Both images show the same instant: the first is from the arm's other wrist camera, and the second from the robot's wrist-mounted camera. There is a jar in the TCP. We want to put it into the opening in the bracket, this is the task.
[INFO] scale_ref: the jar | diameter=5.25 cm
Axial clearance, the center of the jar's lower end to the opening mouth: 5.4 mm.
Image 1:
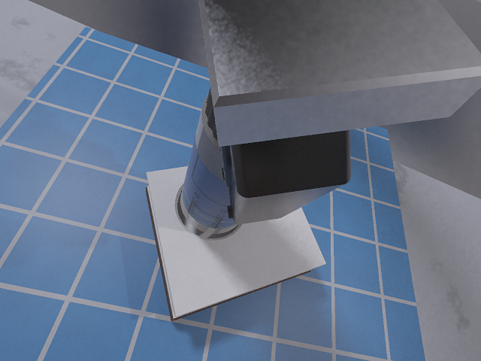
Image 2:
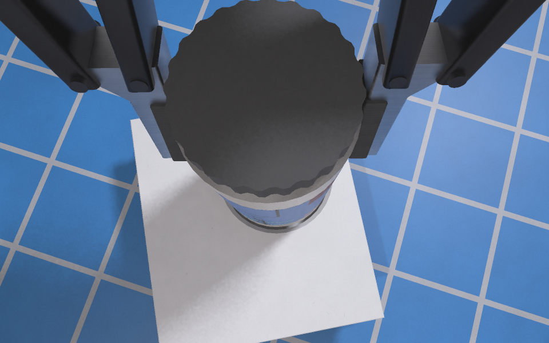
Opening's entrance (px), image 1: [211, 204]
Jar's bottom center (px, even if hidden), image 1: [213, 202]
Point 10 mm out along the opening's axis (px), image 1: [214, 199]
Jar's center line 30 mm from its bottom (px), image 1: [221, 186]
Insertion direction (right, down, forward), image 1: [-0.26, 0.47, 0.84]
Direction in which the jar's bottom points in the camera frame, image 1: [-0.28, 0.44, 0.85]
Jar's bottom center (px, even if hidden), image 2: [276, 175]
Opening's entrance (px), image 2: [276, 176]
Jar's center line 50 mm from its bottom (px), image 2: [273, 153]
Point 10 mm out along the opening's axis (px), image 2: [276, 172]
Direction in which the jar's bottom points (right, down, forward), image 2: [0.03, 0.19, 0.98]
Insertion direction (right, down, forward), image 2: [-0.01, 0.20, 0.98]
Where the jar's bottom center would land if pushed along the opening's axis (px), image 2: [276, 177]
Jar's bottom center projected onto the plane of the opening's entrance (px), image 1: [212, 204]
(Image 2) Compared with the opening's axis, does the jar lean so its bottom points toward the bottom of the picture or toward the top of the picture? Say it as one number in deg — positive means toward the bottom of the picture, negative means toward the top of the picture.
-1
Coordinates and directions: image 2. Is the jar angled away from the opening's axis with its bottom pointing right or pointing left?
Right
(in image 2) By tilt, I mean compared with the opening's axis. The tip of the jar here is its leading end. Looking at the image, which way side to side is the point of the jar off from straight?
Right
